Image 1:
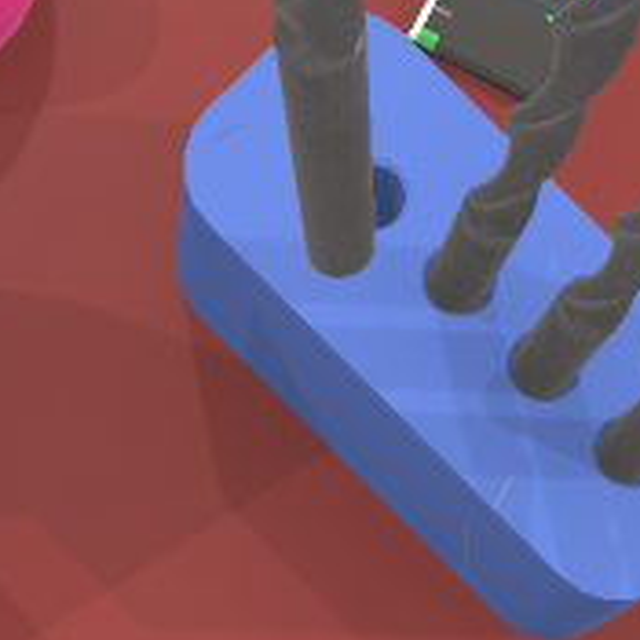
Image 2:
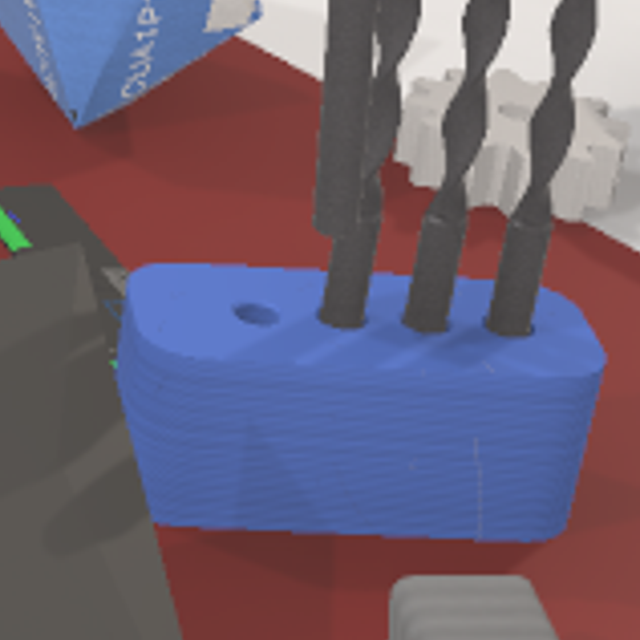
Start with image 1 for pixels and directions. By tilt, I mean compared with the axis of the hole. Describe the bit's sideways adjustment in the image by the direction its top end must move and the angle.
Right, 8.6°

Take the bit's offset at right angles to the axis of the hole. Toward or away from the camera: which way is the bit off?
Toward the camera

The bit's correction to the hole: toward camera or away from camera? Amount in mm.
Away from camera, 13 mm.

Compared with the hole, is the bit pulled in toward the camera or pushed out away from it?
Pulled in

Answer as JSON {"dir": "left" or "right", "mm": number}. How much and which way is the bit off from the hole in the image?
{"dir": "left", "mm": 1}

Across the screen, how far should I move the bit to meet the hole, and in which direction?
1 mm to the right
